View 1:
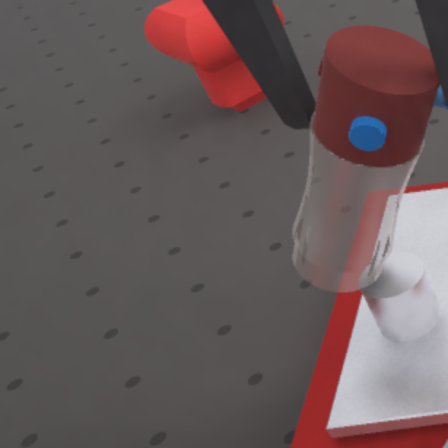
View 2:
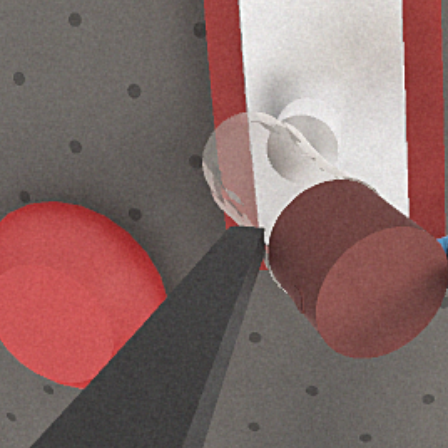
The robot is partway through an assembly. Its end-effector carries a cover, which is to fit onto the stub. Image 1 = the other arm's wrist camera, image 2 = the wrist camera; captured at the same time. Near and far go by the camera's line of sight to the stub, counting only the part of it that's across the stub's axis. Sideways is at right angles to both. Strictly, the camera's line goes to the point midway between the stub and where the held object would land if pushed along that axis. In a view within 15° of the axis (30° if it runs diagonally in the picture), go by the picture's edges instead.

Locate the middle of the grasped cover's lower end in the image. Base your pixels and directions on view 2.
(248, 157)
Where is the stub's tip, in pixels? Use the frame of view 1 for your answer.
(391, 274)
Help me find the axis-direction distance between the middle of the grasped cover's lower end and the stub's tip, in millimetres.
7.0 mm
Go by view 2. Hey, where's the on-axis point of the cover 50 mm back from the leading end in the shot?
(346, 257)
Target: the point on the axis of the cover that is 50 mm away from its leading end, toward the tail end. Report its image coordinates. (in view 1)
(374, 108)
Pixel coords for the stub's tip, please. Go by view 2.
(302, 150)
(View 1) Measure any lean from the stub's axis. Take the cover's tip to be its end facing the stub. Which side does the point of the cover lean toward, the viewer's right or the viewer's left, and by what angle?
The viewer's left, 23.5°
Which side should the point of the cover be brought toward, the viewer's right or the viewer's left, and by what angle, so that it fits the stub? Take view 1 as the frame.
The viewer's right, 23.5°
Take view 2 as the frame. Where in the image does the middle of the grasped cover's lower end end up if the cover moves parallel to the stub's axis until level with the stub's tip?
(253, 148)
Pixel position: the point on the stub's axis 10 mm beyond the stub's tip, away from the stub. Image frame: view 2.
(297, 163)
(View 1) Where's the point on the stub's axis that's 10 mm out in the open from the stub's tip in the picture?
(379, 246)
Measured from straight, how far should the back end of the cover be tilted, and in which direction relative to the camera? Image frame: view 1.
17.2°, away from the camera
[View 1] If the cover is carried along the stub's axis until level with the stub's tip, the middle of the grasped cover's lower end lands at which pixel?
(348, 278)
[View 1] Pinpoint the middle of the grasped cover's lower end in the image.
(339, 259)
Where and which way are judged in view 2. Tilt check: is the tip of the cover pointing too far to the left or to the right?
left
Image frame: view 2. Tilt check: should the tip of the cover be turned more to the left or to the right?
right
